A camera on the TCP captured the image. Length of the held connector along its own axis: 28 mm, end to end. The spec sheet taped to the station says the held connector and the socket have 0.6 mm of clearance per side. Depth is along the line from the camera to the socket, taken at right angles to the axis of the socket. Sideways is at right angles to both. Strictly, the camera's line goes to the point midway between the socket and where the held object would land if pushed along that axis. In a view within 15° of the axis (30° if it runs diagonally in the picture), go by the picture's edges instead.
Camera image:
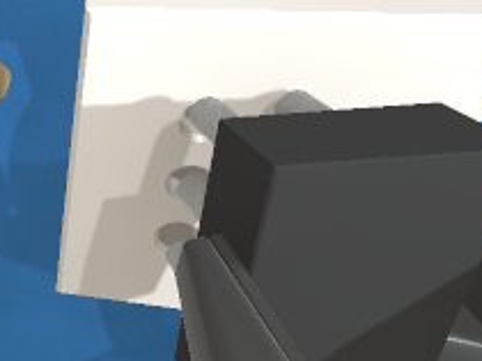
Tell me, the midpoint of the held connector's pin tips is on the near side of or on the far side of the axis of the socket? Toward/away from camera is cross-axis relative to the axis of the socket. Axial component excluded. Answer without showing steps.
Near side
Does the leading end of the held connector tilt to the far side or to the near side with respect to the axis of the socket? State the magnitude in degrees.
4° to the far side
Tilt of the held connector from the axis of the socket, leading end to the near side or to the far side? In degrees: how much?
4° to the far side
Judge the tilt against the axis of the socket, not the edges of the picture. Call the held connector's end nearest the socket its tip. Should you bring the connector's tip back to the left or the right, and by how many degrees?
The right, 20°
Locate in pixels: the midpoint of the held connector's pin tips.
[233, 183]
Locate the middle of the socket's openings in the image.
[231, 187]
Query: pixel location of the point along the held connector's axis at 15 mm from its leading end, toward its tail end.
[289, 240]
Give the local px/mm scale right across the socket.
7.2
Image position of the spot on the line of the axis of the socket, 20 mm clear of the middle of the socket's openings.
[248, 279]
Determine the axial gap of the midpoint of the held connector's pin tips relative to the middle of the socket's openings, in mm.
5.6
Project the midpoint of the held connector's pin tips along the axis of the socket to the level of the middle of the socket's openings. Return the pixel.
[229, 161]
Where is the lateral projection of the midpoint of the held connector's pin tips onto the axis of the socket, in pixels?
[235, 210]
